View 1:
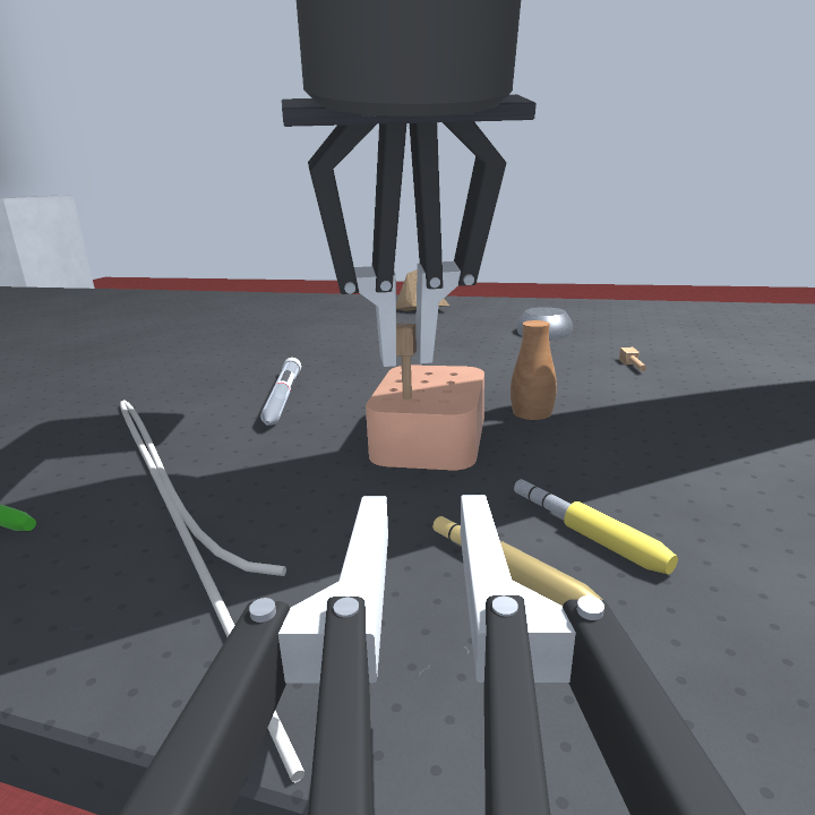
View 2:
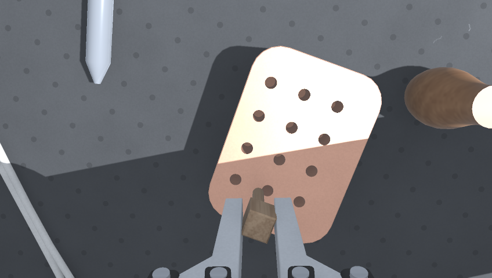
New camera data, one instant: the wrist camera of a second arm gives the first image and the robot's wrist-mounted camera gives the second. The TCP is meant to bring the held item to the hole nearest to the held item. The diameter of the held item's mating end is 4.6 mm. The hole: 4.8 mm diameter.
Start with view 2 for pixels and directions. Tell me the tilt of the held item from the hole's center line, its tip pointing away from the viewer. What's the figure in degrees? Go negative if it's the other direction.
0
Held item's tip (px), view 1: (407, 397)
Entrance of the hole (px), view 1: (415, 400)
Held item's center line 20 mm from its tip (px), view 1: (405, 358)
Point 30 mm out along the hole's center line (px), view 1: (413, 341)
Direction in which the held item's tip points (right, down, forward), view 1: [0.04, 0.93, 0.37]
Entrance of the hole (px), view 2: (267, 190)
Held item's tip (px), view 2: (258, 193)
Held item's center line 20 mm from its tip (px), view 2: (258, 210)
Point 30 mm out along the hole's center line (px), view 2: (269, 217)
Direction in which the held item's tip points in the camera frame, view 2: [0.02, -0.18, 0.98]
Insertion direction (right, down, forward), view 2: [0.02, -0.18, 0.98]
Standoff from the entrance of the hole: 1.9 mm
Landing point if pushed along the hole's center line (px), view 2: (258, 191)
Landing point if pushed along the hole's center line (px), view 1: (407, 401)
